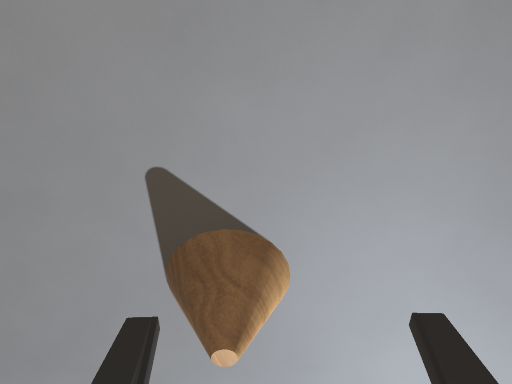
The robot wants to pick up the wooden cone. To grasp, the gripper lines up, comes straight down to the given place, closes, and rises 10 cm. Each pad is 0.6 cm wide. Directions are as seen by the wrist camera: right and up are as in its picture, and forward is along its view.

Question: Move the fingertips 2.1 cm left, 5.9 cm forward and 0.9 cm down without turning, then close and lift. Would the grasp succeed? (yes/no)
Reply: no
